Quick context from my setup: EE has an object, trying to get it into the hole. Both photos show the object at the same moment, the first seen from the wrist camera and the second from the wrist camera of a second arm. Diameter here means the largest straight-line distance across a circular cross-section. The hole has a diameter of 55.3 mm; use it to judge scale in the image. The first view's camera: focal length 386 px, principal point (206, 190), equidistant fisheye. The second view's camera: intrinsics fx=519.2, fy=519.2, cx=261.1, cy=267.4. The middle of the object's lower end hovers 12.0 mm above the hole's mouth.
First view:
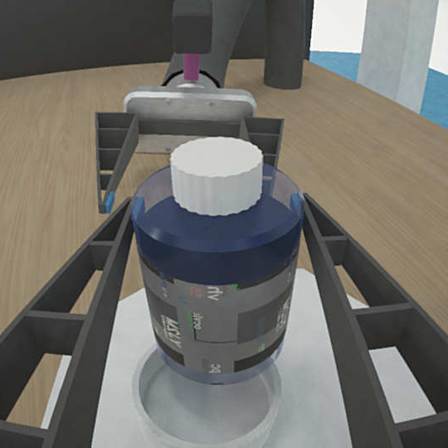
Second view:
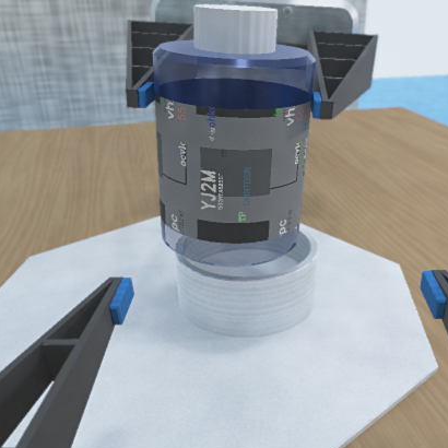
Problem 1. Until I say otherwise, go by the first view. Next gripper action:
Tilt the object's rear end 3° right, pivoting on its bottom. Shift the object 4 mm left and 17 mm to the near side. Then slide it straight in.
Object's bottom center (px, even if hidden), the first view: (220, 333)
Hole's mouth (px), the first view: (206, 383)
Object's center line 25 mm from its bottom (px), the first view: (219, 291)
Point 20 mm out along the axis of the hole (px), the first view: (208, 356)
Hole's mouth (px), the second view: (246, 244)
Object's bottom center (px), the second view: (230, 236)
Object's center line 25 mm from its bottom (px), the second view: (232, 174)
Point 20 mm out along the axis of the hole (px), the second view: (245, 201)
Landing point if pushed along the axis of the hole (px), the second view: (231, 263)
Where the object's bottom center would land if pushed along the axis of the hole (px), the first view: (218, 349)

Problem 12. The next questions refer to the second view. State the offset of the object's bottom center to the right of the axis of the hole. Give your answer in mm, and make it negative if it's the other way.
-6

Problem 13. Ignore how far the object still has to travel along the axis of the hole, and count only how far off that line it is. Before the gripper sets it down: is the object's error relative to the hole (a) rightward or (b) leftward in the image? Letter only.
b
